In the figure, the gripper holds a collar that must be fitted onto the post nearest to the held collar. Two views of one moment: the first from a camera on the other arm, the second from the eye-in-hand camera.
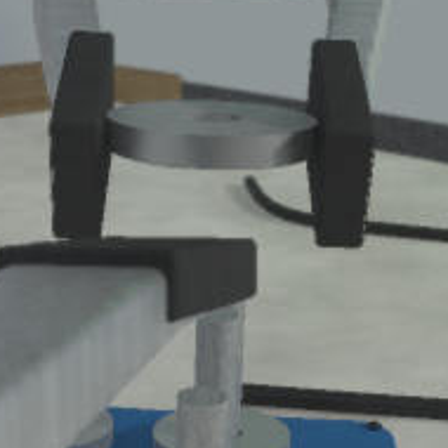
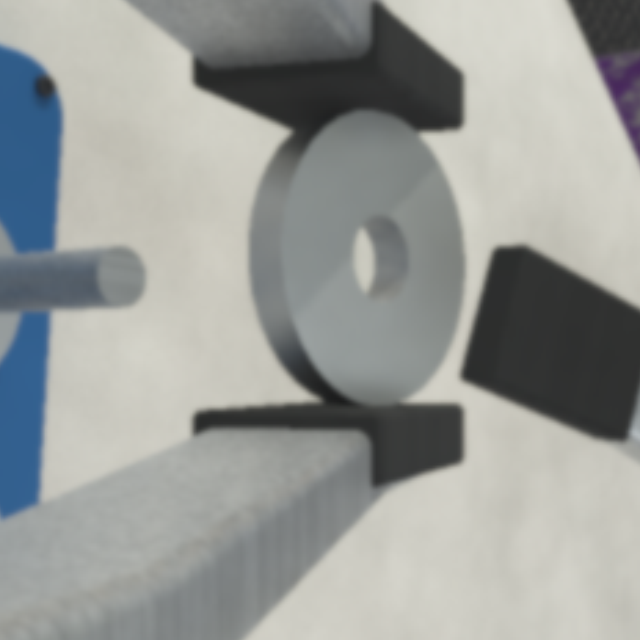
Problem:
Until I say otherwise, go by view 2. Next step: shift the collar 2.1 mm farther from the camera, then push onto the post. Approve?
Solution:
Yes. It's already straight, so go ahead.
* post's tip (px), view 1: (202, 396)
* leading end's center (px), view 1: (210, 148)
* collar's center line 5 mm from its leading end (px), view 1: (211, 119)
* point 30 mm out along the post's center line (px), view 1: (208, 230)
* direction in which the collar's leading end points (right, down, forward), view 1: [-0.04, 0.97, 0.22]
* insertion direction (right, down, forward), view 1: [-0.04, 0.97, 0.22]
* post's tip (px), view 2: (122, 276)
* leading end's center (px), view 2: (347, 261)
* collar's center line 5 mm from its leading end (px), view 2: (379, 259)
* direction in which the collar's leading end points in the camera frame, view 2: [-0.80, 0.00, 0.60]
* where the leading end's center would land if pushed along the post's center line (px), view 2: (110, 276)
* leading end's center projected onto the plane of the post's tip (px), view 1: (202, 392)
